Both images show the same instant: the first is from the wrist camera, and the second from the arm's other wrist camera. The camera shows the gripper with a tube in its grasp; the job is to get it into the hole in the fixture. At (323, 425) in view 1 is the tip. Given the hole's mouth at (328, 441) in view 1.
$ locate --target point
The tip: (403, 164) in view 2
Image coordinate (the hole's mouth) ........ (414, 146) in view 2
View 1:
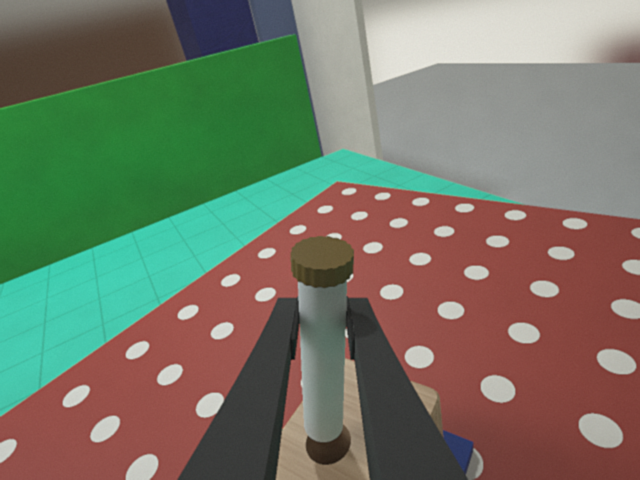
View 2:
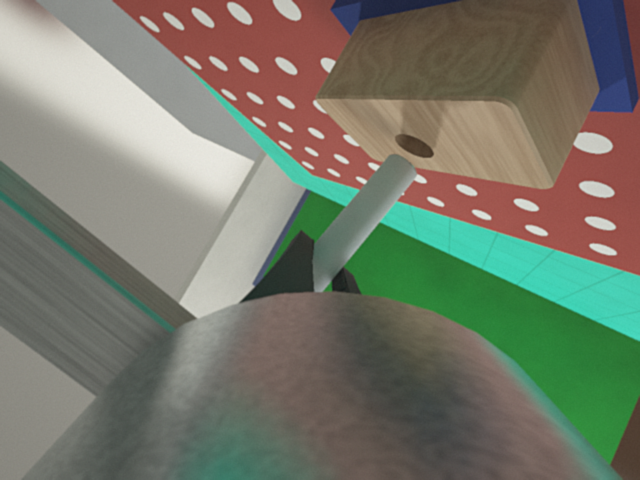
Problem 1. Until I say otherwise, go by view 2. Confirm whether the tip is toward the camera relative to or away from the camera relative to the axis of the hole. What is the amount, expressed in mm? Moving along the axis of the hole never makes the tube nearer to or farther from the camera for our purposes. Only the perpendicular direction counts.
away, 0.8 mm
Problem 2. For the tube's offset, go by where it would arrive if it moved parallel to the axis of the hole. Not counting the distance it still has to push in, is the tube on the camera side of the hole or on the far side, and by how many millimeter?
On the far side, 0.8 mm.
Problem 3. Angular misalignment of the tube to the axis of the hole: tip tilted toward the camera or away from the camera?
away
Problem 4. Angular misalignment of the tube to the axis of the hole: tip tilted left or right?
right
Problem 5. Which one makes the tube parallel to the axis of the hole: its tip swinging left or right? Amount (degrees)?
left, 11 degrees
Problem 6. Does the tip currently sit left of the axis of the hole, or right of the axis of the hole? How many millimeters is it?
left, 0.2 mm
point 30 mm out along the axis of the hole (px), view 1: (311, 389)
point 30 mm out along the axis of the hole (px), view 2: (380, 208)
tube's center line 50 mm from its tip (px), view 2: (327, 256)
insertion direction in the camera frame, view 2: [0.48, -0.87, 0.12]
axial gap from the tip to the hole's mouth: 8.8 mm
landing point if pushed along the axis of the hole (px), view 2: (413, 146)
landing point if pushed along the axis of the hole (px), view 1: (328, 439)
